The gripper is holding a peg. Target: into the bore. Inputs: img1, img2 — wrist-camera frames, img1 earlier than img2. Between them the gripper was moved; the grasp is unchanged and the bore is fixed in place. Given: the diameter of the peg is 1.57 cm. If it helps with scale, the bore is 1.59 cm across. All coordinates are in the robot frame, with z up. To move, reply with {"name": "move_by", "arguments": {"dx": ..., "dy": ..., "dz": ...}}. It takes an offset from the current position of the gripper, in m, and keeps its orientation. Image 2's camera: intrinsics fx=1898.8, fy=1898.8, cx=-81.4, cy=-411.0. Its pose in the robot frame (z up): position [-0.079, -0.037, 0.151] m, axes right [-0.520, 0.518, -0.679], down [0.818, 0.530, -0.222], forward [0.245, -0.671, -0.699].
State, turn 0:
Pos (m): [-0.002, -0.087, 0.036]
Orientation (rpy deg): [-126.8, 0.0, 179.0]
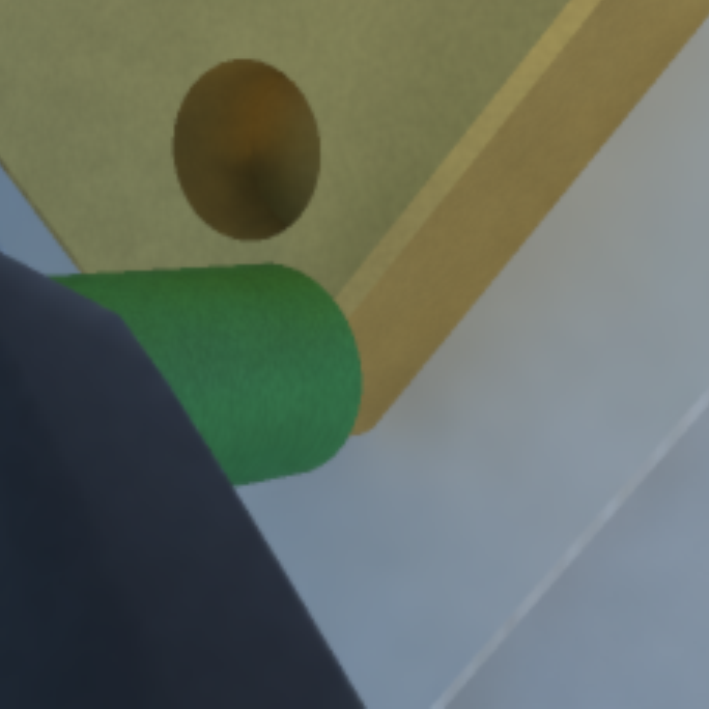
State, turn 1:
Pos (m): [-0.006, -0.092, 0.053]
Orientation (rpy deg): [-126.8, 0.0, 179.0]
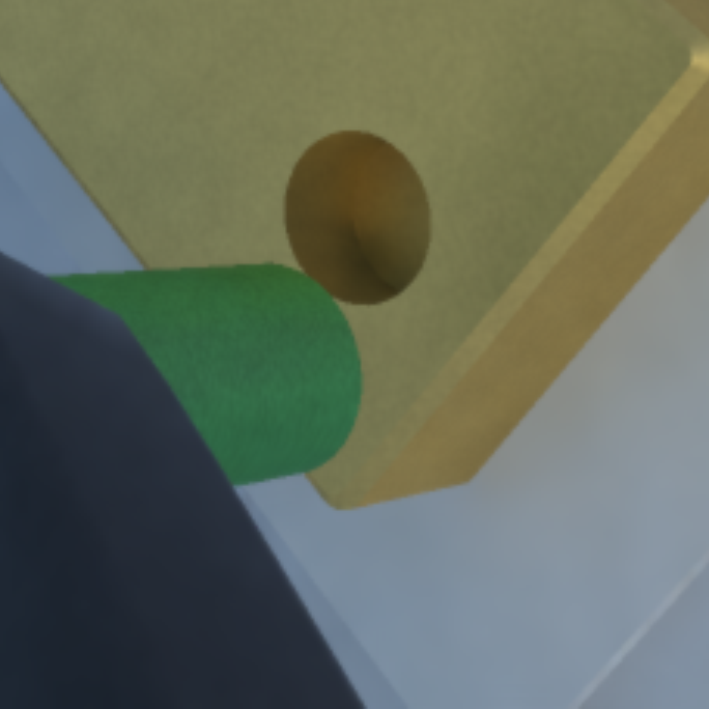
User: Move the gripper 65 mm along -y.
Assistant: {"name": "move_by", "arguments": {"dx": 0.000, "dy": -0.065, "dz": 0.000}}
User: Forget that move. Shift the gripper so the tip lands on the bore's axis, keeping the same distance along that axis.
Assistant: {"name": "move_by", "arguments": {"dx": -0.001, "dy": -0.014, "dz": 0.000}}
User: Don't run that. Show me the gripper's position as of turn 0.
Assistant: [-0.002, -0.087, 0.036]
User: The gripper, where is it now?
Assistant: [-0.006, -0.092, 0.053]
